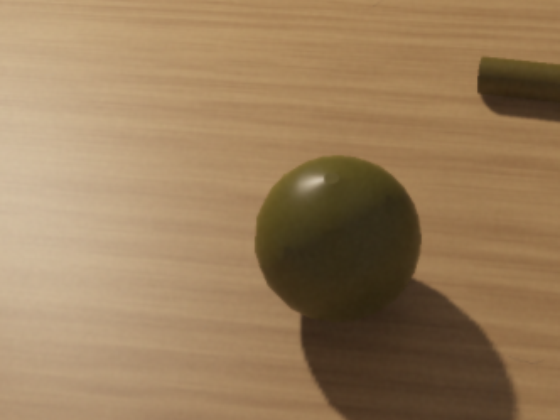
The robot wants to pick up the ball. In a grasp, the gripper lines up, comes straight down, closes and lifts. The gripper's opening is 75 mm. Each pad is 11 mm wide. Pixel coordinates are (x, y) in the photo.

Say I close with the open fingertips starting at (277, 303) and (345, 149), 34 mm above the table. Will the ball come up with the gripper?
Yes.
